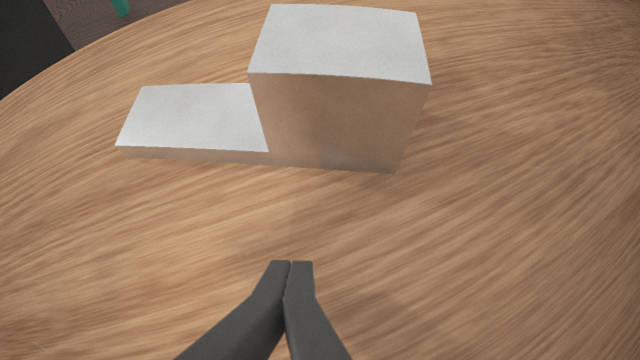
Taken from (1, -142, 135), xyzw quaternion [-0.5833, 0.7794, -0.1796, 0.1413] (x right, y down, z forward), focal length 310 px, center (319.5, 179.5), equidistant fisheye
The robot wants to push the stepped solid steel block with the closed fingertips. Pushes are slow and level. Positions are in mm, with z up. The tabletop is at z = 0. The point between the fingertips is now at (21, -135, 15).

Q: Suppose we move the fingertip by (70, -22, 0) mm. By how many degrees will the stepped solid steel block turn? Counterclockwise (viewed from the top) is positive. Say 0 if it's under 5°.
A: 0
